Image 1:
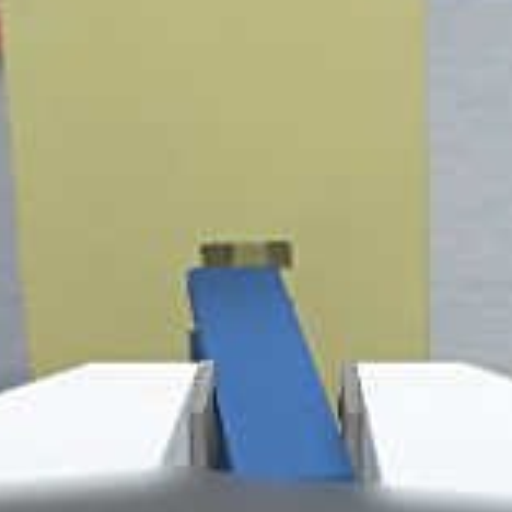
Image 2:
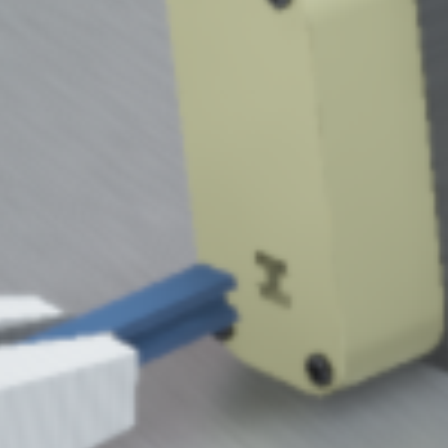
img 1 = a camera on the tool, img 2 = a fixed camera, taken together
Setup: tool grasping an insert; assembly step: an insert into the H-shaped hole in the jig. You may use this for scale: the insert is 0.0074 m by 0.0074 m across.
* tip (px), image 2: (219, 291)
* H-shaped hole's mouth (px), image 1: (247, 285)
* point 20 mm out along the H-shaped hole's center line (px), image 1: (241, 372)
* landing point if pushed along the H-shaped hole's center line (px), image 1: (236, 274)
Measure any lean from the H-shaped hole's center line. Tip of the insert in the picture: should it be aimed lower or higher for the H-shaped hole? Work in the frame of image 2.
lower
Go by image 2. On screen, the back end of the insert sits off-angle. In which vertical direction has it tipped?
Down
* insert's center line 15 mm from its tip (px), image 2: (144, 325)
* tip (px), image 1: (233, 310)
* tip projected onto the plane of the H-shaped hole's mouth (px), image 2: (268, 271)
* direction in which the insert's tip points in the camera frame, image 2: [0.76, -0.32, 0.57]
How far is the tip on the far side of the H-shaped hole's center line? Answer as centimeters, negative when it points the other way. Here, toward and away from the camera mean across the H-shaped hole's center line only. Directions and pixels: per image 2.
0.03
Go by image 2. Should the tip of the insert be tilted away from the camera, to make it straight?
No
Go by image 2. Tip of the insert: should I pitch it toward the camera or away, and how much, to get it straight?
Toward, 7°
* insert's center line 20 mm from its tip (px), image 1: (257, 395)
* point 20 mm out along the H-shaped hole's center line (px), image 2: (163, 324)
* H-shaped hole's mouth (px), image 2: (273, 279)
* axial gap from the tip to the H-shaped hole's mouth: 0.89 cm
